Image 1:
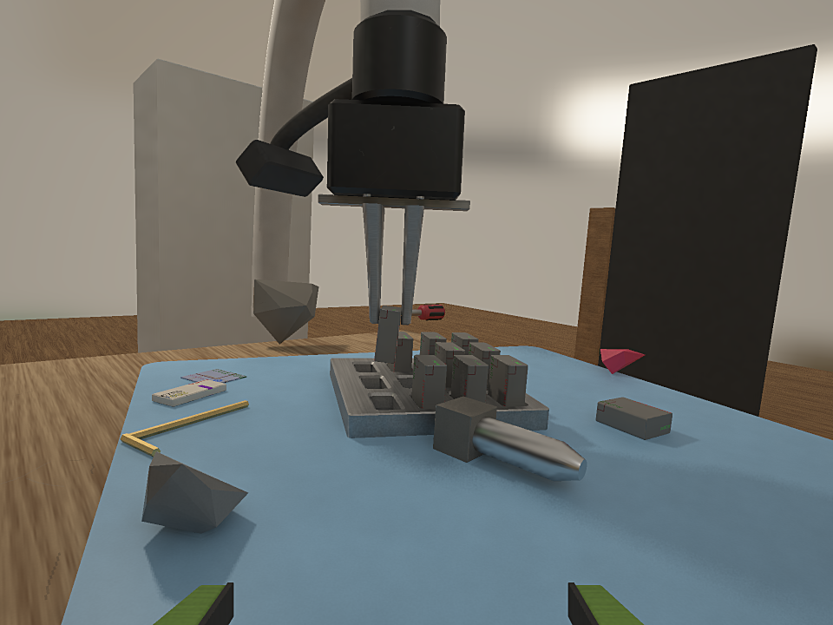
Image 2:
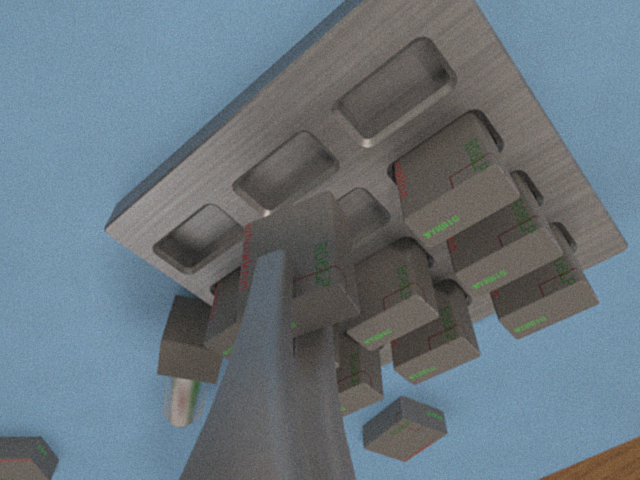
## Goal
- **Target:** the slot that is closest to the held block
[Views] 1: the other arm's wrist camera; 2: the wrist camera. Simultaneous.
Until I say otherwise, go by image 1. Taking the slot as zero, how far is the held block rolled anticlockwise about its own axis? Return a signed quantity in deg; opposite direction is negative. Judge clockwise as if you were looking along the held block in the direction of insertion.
-14
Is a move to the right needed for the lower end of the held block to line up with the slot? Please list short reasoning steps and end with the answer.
Leading end at (385,358), slot at (374,381)
Gap along the axis ≈ 16.7 mm
Pushed straight in, it lands at (384,381)
Its miss has a component of 9.7 px to the right
Scale that way ≈ 1.43 px/mm
Offset = 9.7 / 1.43 = 6.8 mm
Answer: No
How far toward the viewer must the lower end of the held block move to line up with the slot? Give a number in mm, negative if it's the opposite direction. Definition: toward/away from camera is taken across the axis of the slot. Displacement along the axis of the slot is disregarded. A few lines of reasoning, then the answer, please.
Image 1: leading end at (385,358), slot at (374,381)
Image 2: leading end at (296,223), slot at (285,176)
Let g be the gap along the axis, d the offset away from image 1's camera, and s the offset to the right in image 1
s ≈ 6.8 mm
In image 1 it looks 16.3 mm out along the axis: 0.96 g + 0.28 d = 16.3
In image 2 it looks 5.0 mm across the axis (right is positive): 0.79 d + 0.62 s = 5.0
Solving: g = 16.7 mm, d = 1.0 mm
Answer: 1.0
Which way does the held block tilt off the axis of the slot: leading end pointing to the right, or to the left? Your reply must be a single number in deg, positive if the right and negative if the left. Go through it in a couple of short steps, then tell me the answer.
Leading end at (385,358)
30 mm back along its center line: (390,315)
If it were straight, that would be at (387,315)
The difference has a component of 3.1 px to the right
At about 1.45 px/mm, that's 3.1 / 1.45 = 2.1 mm
Its back end leans asin(2.1 / 30) = 4° that way, so its leading end points to the left
Answer: -4
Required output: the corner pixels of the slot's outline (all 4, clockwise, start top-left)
(360,375), (381,375), (389,387), (366,388)
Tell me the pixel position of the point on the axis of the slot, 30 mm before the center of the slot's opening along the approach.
(376,339)
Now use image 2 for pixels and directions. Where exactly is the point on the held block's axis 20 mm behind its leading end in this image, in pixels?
(297,272)
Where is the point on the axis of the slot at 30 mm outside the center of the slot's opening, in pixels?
(278,238)
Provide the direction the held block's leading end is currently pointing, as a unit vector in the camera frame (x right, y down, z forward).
[-0.04, -0.68, 0.73]
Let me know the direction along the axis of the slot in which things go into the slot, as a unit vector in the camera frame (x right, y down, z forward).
[0.01, -0.65, 0.76]
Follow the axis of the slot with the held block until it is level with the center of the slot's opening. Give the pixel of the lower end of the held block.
(299,190)
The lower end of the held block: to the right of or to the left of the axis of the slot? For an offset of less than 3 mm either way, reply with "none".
Right
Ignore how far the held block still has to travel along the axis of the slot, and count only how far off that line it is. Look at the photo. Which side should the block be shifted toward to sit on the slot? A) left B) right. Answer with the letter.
A
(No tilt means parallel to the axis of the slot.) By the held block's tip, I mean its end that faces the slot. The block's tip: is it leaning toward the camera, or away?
toward
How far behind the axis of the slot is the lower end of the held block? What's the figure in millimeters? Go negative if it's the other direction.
4.9
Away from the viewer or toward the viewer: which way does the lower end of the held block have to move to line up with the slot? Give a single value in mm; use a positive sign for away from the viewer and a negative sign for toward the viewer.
-4.9
